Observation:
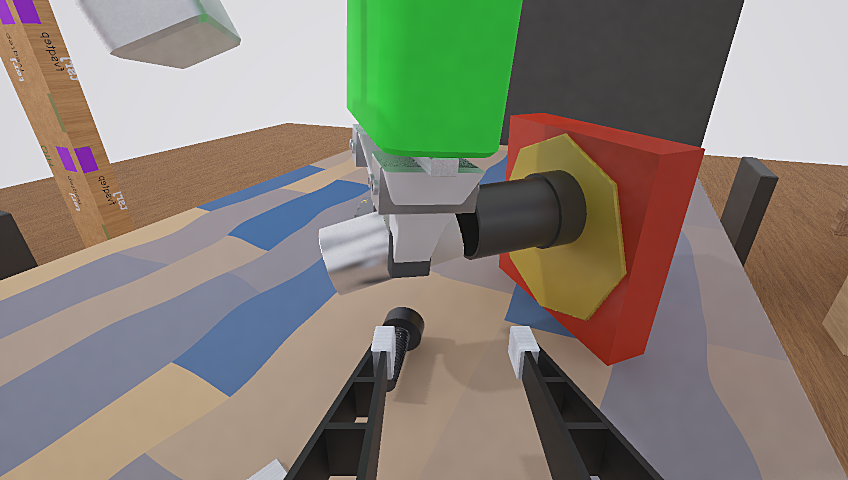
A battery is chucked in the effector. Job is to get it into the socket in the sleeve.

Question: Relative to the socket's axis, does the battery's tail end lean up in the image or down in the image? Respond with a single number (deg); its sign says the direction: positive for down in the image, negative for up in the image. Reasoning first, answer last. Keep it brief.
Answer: Tip at [452, 223]
50 mm back along its center line: [353, 255]
If it were straight, that would be at [349, 241]
The difference has a component of 14.9 px down in the image
At about 2.18 px/mm, that's 14.9 / 2.18 = 6.8 mm
Its tail end leans asin(6.8 / 50) = 8° that way, so its tip points up in the image
Answer: 8
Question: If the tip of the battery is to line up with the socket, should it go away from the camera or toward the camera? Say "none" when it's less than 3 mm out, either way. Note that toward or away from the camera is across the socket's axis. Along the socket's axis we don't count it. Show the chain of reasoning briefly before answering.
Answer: Tip at [452, 223], socket at [463, 224]
Gap along the axis ≈ 8.6 mm
Pushed straight in, it lands at [468, 220]
Its miss has a component of 5.6 px toward the camera
Scale that way ≈ 0.83 px/mm
Offset = 5.6 / 0.83 = 6.7 mm
Answer: Away
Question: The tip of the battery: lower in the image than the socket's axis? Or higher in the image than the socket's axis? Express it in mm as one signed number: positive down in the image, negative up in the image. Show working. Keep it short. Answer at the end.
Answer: Tip at [452, 223], socket at [463, 224]
Gap along the axis ≈ 8.6 mm
Pushed straight in, it lands at [468, 220]
Its miss has a component of 2.4 px up in the image
Scale that way ≈ 2.01 px/mm
Offset = 2.4 / 2.01 = 1.2 mm
Answer: -1.2
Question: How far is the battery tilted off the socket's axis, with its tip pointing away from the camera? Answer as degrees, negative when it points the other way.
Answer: -13
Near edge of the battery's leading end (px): [458, 223]
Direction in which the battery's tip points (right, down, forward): [0.95, -0.30, 0.08]
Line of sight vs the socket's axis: 66°
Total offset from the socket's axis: 6.8 mm
